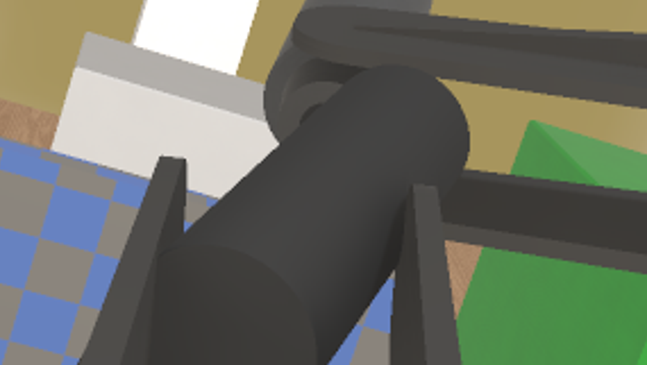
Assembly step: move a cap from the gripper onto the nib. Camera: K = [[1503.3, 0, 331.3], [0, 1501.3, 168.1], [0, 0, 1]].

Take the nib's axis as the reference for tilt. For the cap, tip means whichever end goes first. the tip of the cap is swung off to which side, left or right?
right
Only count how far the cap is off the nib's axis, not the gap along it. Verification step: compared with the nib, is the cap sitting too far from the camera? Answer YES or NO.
NO
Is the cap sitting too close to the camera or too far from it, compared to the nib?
Too close
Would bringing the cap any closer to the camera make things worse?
Yes
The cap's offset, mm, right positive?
8.8 mm
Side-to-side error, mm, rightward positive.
8.8 mm
